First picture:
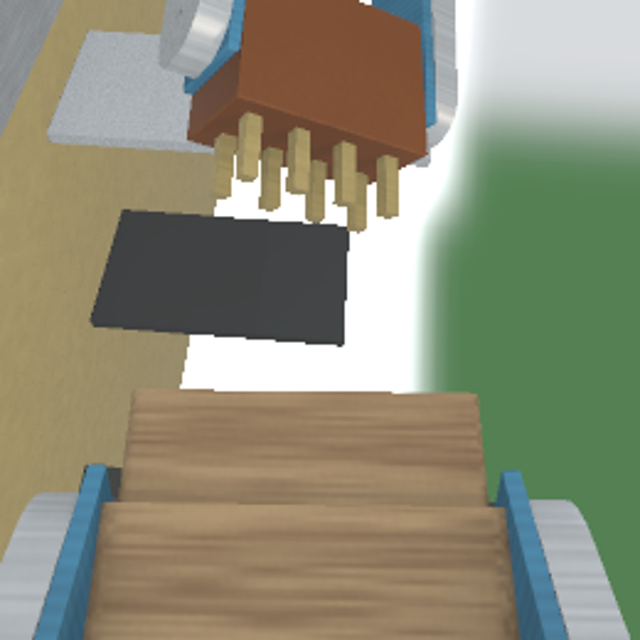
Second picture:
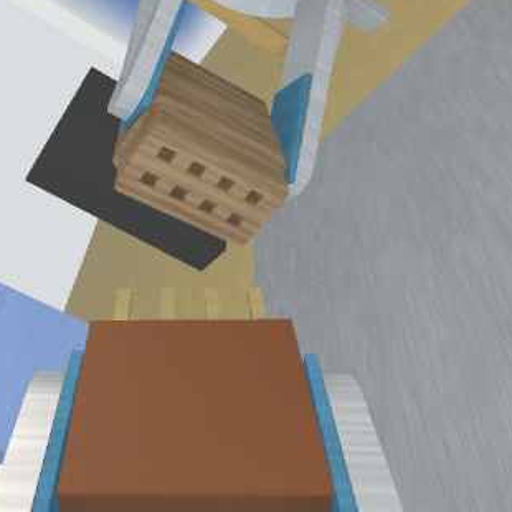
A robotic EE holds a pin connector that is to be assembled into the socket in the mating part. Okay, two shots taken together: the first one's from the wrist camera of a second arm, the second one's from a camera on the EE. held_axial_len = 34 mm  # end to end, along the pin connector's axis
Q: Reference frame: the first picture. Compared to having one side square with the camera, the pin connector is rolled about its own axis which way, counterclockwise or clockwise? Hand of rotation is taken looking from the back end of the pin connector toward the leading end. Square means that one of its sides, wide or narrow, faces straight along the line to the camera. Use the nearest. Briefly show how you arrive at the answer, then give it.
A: Across its leading end, its midline runs from (225, 186) to (378, 224)
Square to the camera, that would run from (216, 203) to (396, 209)
So it's rolled about 31° counterclockwise
So: Counterclockwise
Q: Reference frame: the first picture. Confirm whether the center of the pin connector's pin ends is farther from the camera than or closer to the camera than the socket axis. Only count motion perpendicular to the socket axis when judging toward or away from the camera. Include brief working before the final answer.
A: The first picture: leading end at (306, 206), socket at (304, 405)
The second picture: leading end at (189, 308), socket at (202, 190)
Let g be the gap along the axis, d the offset away from the first picture's camera, and s the offset to the right in the first picture
s ≈ -0.1 mm
In the first picture it looks 26.6 mm out along the axis: 0.99 g - 0.13 d = 26.6
In the second picture it looks 21.9 mm out along the axis: 0.62 g + 0.64 d - 0.46 s = 21.9
Solving: g = 27.8 mm, d = 7.2 mm
So: Farther
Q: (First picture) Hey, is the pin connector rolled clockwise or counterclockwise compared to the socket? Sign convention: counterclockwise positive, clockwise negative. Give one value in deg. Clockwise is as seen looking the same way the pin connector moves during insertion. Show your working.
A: Across its leading end, its midline runs from (225, 186) to (378, 224)
Matched to the socket, that would run from (216, 203) to (396, 209)
So it's rolled about 32° counterclockwise
So: 32
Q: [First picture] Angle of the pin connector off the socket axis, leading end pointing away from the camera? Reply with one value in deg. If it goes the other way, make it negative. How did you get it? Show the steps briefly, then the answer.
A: Leading end at (306, 206)
30 mm back along its center line: (311, 36)
If it were straight, that would be at (308, 39)
The difference has a component of 2.4 px closer to the camera
At about 3.47 px/mm, that's 2.4 / 3.47 = 0.7 mm
Its back end leans asin(0.7 / 30) = 1° that way, so its leading end points farther from the camera
So: 1
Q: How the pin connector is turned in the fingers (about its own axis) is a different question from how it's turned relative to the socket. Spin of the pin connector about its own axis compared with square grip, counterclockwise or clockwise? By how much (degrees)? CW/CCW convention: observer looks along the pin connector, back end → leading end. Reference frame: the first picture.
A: 0 degrees
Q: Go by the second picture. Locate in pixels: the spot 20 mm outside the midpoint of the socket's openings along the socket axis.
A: (206, 253)
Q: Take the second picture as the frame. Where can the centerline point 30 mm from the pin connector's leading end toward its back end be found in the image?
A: (194, 492)
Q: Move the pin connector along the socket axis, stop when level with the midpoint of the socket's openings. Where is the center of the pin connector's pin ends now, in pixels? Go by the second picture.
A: (186, 210)
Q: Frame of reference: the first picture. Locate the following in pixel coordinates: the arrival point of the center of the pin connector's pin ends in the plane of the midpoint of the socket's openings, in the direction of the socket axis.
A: (303, 413)
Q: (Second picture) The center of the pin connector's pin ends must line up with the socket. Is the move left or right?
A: Right
